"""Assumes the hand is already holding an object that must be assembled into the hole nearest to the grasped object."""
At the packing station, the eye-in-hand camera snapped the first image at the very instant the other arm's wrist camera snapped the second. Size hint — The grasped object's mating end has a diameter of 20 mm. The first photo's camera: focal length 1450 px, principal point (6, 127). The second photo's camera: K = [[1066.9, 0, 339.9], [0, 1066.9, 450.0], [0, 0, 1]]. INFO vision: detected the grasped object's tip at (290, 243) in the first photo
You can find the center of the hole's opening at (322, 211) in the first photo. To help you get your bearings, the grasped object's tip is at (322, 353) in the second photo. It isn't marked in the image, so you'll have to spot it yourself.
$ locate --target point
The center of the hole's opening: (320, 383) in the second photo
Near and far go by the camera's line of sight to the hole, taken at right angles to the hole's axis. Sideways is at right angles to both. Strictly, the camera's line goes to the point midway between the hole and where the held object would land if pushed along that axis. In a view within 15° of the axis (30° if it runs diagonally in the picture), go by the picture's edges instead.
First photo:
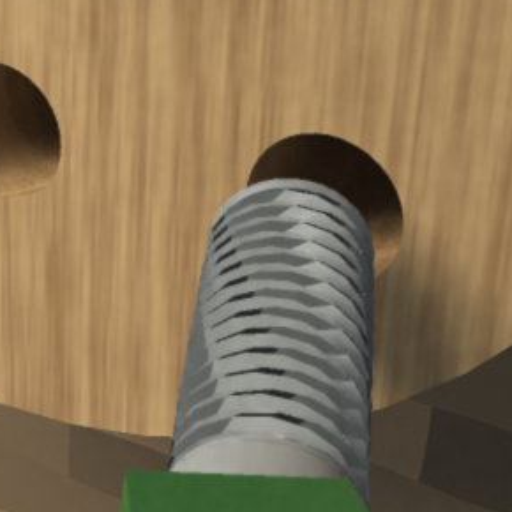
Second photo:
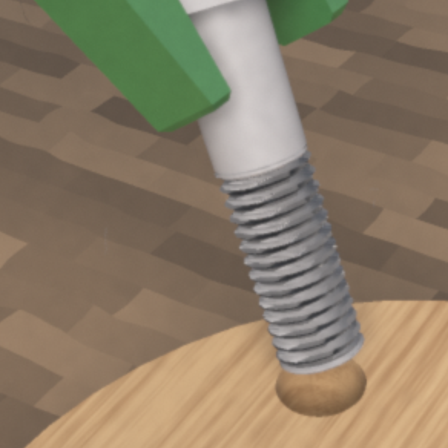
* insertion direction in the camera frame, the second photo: [0.05, 0.66, 0.75]
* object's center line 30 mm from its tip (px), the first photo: (273, 410)
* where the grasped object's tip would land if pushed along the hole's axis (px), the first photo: (317, 217)
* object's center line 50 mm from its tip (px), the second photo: (252, 132)

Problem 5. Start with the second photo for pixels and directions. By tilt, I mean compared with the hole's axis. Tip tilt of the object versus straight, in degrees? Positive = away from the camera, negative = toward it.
-19°
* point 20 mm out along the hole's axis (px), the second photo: (314, 317)
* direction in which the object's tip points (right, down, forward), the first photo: [0.22, -0.51, 0.83]

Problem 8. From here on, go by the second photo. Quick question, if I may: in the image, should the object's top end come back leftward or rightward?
It should come back 11° rightward.
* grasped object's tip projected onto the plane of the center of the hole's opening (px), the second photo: (324, 381)

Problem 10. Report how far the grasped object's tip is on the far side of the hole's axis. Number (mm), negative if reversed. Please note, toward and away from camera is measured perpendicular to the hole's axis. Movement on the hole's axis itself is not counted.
0.5
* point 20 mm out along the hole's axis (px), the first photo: (256, 274)

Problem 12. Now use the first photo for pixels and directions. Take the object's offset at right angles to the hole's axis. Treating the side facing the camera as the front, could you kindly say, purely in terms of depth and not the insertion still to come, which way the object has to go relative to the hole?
Toward the front

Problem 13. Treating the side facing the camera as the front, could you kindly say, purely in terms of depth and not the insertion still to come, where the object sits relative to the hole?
Behind it
